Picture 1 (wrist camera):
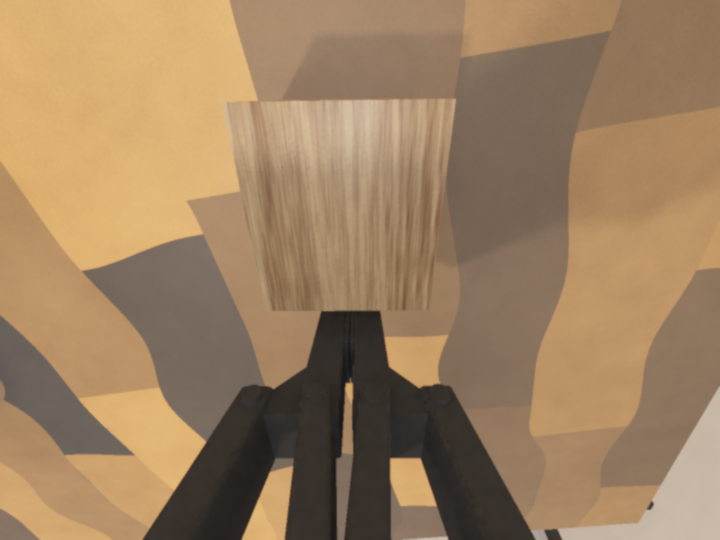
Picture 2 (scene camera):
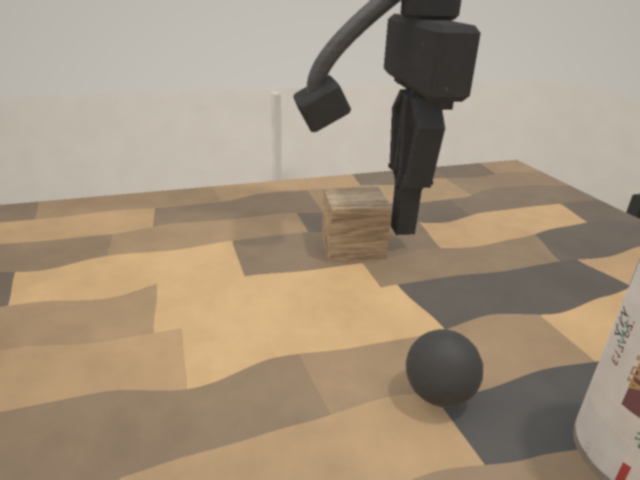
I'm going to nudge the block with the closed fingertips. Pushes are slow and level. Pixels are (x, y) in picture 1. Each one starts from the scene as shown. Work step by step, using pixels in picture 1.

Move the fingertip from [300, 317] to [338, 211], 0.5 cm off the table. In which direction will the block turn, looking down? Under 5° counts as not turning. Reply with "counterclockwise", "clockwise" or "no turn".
Center of mass: [347, 194]
The line of the push goes through the center of mass.
That leaves almost no lever to turn it.
Answer: no turn

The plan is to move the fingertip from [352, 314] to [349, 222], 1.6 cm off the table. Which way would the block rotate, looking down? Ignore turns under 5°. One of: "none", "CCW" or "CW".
Center of mass: [347, 194]
The line of the push goes through the center of mass.
That leaves almost no lever to turn it.
Answer: none

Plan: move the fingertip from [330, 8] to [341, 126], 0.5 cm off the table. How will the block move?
Center of mass: [347, 194]
Looking along the push, its line passes 0.1 cm right of the center of mass.
That leaves almost no lever to turn it.
Answer: It slides along with almost no turn.

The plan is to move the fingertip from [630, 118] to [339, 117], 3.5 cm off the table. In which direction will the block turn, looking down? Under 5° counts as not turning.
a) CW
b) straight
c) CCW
Center of mass: [347, 194]
Looking along the push, its line passes 2.1 cm right of the center of mass.
Pushing on the right turns it counterclockwise.
Answer: c

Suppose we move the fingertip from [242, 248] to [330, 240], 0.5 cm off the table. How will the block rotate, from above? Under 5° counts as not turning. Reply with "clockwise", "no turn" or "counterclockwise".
Center of mass: [347, 194]
Looking along the push, its line passes 2.3 cm right of the center of mass.
Pushing on the right turns it counterclockwise.
Answer: counterclockwise

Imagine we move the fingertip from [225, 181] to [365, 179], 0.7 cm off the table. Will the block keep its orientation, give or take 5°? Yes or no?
Center of mass: [347, 194]
The line of the push goes through the center of mass.
That leaves almost no lever to turn it.
Answer: Yes
